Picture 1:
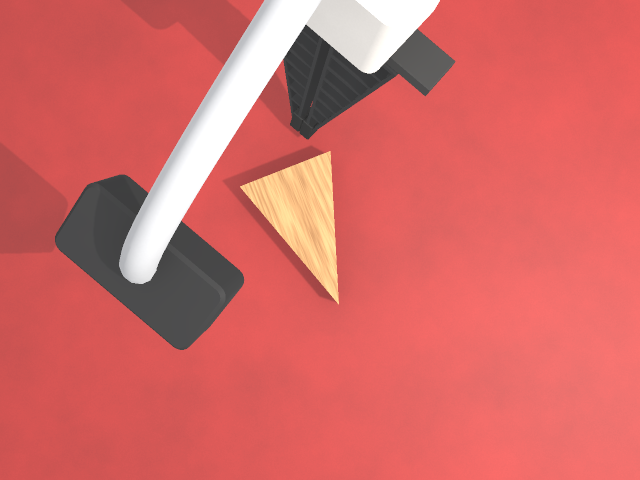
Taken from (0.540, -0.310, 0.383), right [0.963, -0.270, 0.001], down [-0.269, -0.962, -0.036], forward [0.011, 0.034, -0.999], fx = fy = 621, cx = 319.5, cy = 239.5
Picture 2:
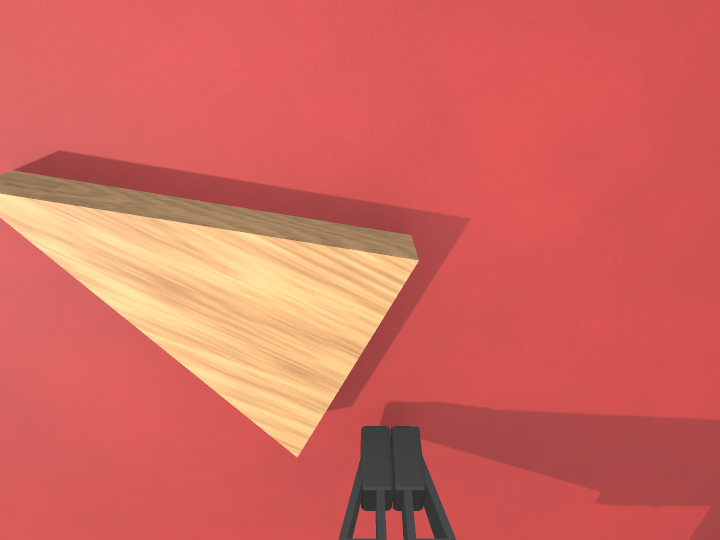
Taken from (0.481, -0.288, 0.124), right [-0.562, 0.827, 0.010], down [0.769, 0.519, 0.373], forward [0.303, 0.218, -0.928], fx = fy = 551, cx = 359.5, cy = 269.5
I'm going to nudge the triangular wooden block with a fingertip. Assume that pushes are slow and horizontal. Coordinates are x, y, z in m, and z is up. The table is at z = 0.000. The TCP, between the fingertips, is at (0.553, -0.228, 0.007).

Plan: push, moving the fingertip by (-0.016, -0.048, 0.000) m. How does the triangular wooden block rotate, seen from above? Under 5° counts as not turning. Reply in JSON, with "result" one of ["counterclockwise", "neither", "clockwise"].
{"result": "neither"}
